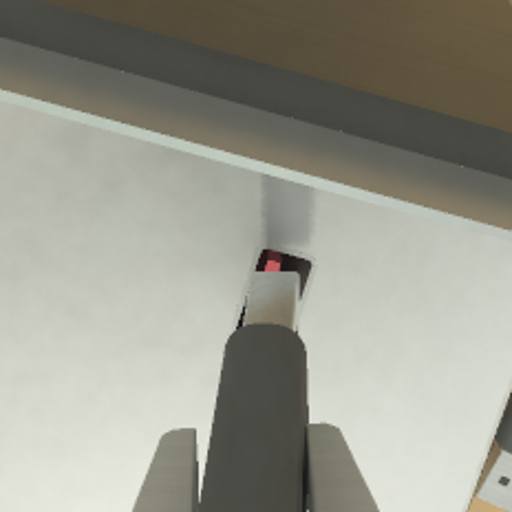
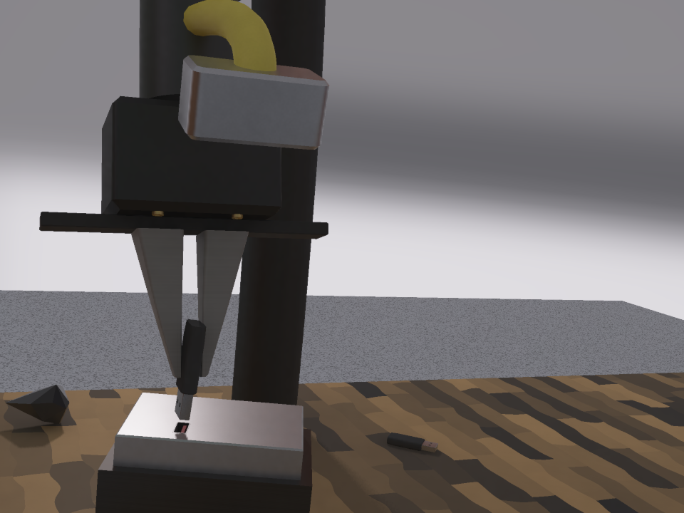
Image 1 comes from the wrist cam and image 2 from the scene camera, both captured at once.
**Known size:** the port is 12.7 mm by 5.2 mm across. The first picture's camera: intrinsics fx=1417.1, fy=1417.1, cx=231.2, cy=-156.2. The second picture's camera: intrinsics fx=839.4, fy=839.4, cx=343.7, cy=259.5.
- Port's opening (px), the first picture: [269, 310]
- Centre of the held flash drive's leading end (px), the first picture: [276, 327]
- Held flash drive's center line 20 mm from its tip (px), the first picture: [261, 466]
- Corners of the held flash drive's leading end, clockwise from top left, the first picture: [250, 269], [298, 270], [302, 383], [255, 382]
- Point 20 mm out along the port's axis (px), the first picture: [272, 434]
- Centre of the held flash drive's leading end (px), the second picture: [181, 415]
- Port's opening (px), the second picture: [181, 427]
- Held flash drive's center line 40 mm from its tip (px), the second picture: [195, 327]
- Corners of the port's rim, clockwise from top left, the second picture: [177, 422], [189, 423], [185, 433], [173, 432]
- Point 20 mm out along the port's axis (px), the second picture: [185, 384]
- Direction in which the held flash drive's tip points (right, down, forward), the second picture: [-0.17, 0.98, 0.09]
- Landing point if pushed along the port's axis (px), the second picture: [180, 429]
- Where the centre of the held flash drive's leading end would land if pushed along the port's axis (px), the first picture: [275, 294]
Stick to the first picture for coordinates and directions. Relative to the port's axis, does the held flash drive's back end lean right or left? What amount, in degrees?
Left, 5°
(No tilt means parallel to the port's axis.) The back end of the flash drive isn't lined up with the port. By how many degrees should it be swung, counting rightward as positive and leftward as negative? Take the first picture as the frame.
+5°
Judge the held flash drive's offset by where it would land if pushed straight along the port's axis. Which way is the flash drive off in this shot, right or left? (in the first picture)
It's off to the right.
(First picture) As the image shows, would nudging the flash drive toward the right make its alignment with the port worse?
Yes
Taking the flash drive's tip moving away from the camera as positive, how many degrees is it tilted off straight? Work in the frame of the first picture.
-2°
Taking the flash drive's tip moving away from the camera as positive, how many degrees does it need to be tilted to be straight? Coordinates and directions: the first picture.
2°
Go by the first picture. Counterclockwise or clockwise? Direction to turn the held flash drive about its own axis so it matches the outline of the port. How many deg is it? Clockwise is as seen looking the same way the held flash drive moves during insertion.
Clockwise, 18°
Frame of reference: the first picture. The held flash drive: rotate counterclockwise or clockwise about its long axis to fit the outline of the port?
Clockwise
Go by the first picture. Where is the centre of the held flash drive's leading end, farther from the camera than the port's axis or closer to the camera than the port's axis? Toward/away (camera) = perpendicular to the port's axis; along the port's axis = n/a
Closer
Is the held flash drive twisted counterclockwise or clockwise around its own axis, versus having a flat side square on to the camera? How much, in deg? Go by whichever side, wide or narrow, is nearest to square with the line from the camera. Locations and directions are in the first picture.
Counterclockwise, 7°
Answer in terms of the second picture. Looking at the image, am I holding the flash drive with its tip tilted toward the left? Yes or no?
Yes
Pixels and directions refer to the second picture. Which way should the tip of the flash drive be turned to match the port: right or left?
Right
